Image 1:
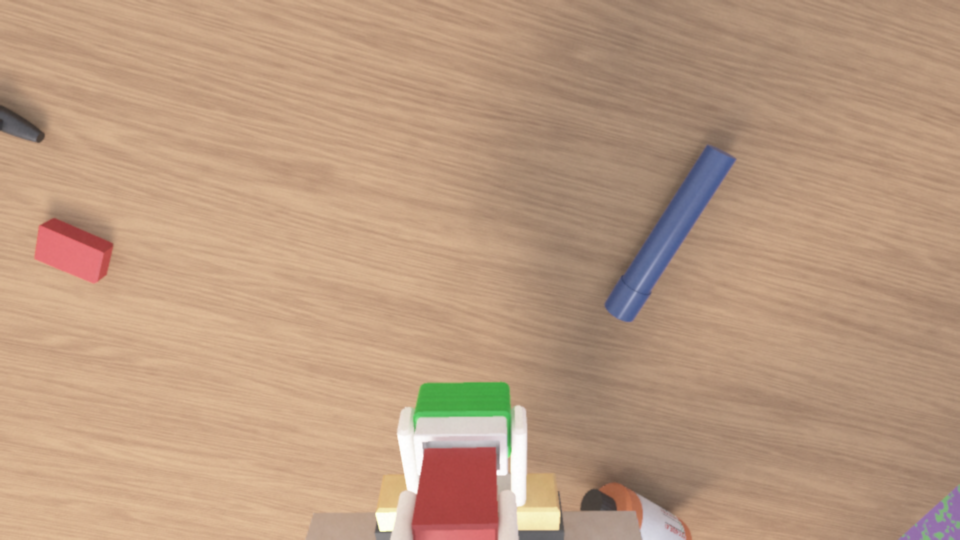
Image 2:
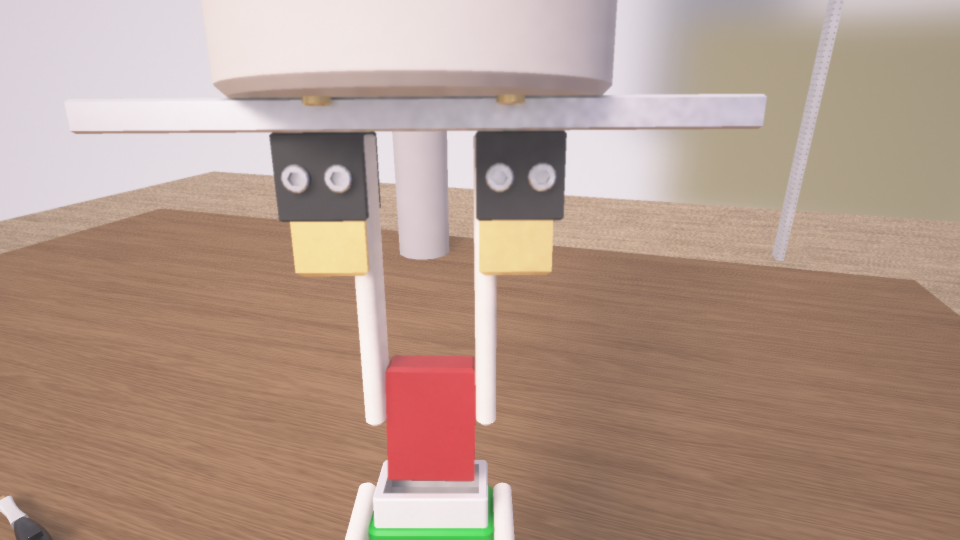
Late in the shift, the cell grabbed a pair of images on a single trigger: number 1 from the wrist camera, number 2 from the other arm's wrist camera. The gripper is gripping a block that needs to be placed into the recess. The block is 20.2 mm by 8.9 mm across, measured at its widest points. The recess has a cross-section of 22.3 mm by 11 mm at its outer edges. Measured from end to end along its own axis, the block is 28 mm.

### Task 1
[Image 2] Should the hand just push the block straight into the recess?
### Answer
Not yet. Swing the block's back end 2.8° closer to the camera, pivoting on its leading end. Then push it straight in.
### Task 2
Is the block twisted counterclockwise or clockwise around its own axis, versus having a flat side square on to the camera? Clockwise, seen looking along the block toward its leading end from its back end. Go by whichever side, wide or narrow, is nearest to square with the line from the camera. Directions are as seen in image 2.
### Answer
Clockwise
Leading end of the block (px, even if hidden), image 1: [460, 458]
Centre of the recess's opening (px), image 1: [461, 456]
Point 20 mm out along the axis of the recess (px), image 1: [456, 513]
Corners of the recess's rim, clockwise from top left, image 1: [421, 441], [499, 440], [500, 470], [424, 471]
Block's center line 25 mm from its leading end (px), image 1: [456, 529]
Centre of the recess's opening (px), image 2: [433, 478]
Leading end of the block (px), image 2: [432, 472]
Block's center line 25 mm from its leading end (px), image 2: [432, 375]
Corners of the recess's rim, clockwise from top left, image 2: [390, 463], [479, 464], [478, 493], [382, 493]
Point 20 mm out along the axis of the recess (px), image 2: [430, 403]
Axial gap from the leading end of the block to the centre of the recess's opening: 1.4 mm
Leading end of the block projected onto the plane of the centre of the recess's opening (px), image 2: [432, 476]
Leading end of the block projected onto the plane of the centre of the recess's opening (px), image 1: [461, 454]
